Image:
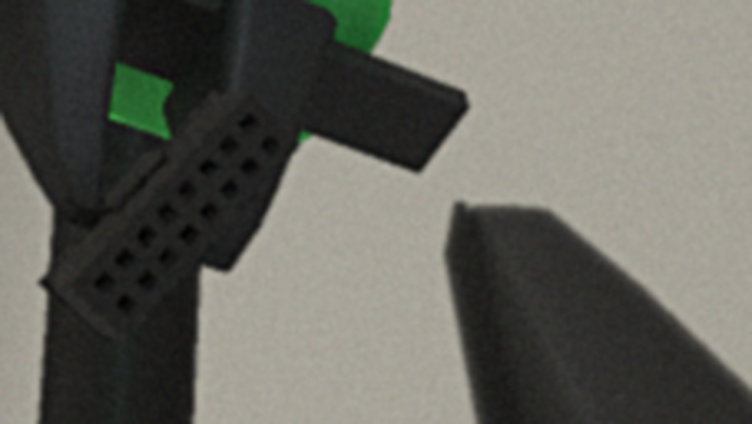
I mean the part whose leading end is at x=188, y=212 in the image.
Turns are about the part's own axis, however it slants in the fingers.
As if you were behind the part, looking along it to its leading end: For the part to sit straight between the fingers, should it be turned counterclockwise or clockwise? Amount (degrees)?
Clockwise, 26°
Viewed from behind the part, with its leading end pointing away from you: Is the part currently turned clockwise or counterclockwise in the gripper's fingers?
Counterclockwise
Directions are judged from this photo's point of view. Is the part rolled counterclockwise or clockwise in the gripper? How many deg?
Clockwise, 26°
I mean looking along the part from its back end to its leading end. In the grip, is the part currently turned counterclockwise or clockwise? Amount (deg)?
Counterclockwise, 26°
